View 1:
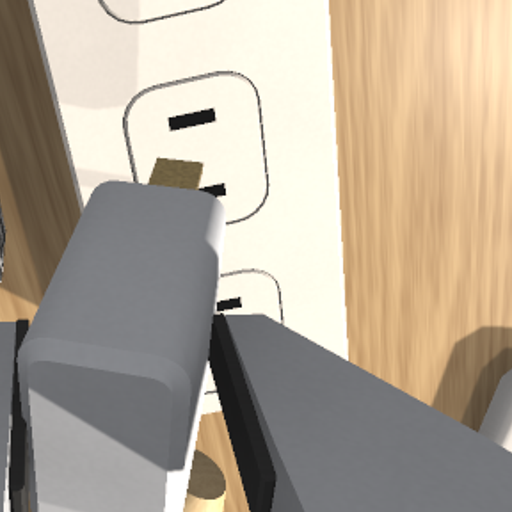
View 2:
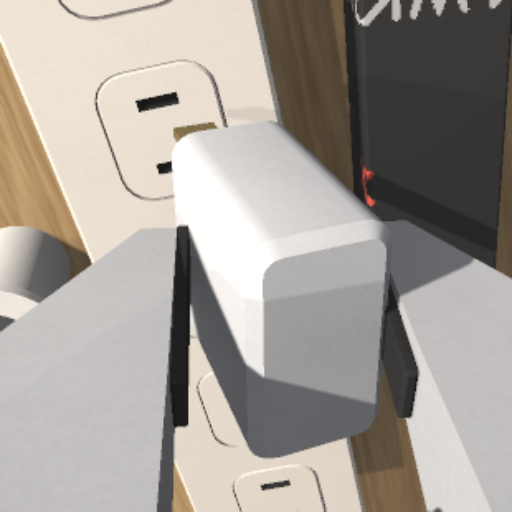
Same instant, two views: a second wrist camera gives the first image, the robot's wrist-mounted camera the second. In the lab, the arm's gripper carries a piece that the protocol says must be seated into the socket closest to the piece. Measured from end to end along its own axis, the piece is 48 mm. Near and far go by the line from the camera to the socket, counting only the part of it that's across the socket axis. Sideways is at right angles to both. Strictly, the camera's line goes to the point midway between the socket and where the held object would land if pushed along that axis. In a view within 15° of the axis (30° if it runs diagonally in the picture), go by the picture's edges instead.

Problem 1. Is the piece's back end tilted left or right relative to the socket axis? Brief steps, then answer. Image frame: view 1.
Tip at (177, 202)
30 mm back along its center line: (135, 343)
If it were straight, that would be at (216, 329)
The difference has a component of 81.6 px left
At about 9.0 px/mm, that's 81.6 / 9.0 = 9.1 mm
Its back end leans asin(9.1 / 30) = 18° that way, so its tip points right
Answer: left
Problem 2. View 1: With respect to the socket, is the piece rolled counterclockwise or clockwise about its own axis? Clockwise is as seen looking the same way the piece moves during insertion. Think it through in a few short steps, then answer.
Across its tip, its midline runs from (155, 200) to (200, 205)
Matched to the socket, that would run from (156, 204) to (199, 201)
So it's rolled about 12° clockwise
Answer: clockwise
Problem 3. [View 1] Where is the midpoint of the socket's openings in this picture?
(197, 157)
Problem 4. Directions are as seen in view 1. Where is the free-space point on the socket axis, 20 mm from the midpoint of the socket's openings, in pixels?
(222, 220)
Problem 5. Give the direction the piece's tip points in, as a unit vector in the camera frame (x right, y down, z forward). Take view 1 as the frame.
[0.24, -0.59, 0.77]
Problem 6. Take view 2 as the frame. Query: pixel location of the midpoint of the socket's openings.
(167, 134)
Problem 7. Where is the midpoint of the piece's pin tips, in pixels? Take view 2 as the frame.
(194, 165)
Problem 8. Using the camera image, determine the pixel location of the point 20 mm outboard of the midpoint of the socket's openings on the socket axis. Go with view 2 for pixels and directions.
(162, 199)
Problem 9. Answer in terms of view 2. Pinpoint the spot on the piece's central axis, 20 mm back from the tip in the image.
(236, 226)
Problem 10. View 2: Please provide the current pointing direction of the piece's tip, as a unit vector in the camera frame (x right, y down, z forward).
[-0.33, -0.42, 0.85]
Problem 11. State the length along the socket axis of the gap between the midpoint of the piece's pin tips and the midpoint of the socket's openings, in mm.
12.5
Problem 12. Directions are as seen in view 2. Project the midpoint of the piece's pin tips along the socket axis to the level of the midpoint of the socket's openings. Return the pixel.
(195, 127)
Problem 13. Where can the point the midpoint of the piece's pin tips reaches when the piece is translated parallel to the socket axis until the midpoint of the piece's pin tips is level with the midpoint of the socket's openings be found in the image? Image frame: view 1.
(166, 165)
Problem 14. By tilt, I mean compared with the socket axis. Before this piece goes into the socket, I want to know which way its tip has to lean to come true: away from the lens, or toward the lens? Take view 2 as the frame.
Toward the lens
